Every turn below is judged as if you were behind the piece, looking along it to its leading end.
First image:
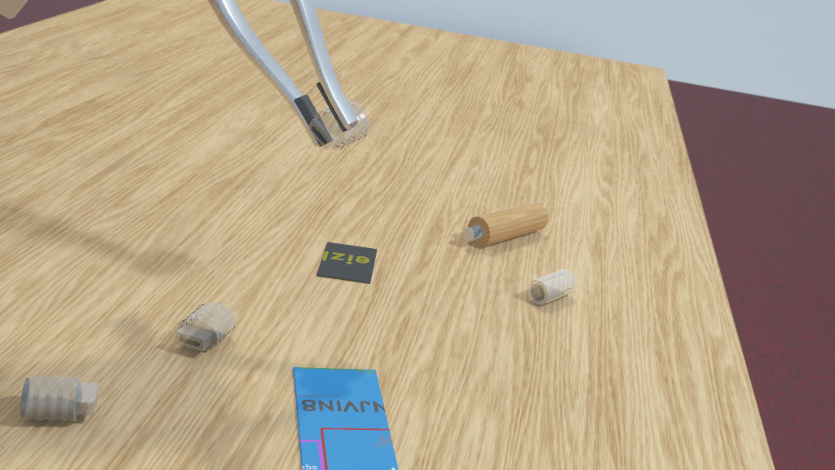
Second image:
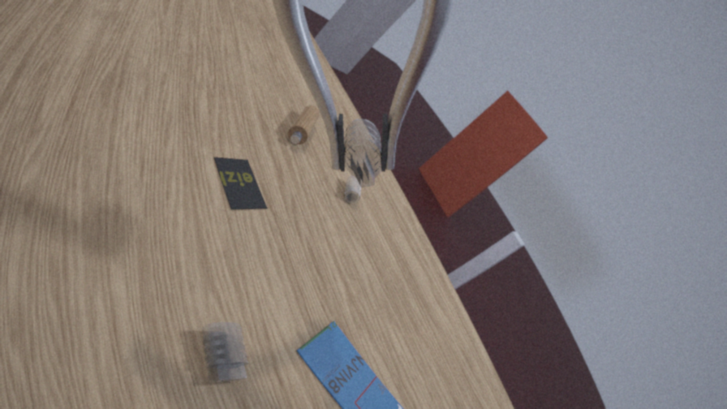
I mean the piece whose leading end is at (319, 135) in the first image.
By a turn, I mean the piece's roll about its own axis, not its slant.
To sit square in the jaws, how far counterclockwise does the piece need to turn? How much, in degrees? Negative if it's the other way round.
18
